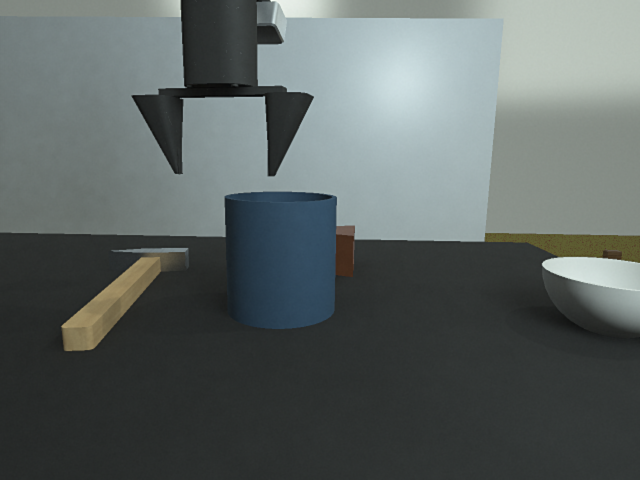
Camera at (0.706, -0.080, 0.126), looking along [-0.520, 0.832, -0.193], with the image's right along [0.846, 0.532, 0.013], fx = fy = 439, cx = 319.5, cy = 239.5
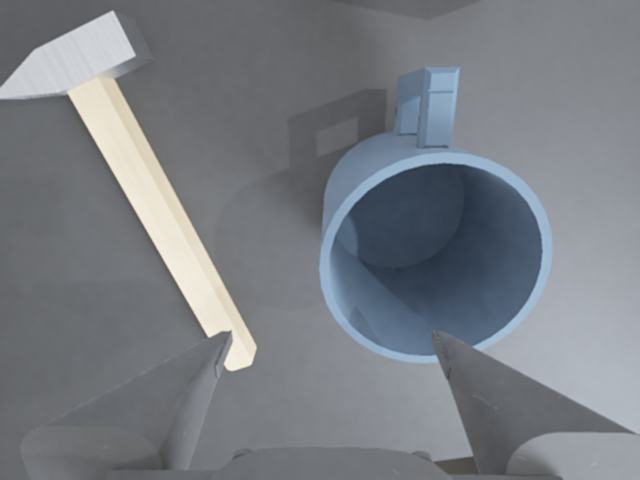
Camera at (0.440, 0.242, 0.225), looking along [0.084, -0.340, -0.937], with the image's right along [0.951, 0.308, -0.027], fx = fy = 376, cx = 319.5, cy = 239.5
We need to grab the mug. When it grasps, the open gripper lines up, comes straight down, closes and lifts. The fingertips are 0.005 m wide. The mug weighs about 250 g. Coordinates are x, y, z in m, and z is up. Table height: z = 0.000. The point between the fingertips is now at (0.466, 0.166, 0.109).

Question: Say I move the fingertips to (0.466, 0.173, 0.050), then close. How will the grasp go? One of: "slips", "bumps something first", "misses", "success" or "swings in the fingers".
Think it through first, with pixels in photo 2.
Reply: Open fingertips: (264, 254) and (407, 254)
Their height above the table: 0.050 m
Way in: clear.
The fingers overlap it by 0.043 m from their tips.
Width at the pads: 0.006 m
Once gripped, the pads press on it head-on.
Weight: about 250 g
Center of mass: (407, 214), 0.044 m horizontally from the middle of where it's gripped
The pads can hold that.
Answer: success

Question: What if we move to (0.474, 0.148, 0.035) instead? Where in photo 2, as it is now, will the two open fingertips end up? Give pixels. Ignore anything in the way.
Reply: (271, 287) and (398, 287)

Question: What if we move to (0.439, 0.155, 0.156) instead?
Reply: (76, 450) and (361, 454)

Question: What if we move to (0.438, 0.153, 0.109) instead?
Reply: (152, 342) and (346, 343)

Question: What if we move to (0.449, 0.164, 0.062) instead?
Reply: (221, 271) and (371, 271)

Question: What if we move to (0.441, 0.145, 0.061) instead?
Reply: (199, 297) and (344, 298)

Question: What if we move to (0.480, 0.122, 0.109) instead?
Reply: (243, 431) and (420, 433)

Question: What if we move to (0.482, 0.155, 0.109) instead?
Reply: (269, 369) and (460, 371)

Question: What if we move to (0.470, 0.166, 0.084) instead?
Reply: (256, 303) and (425, 304)
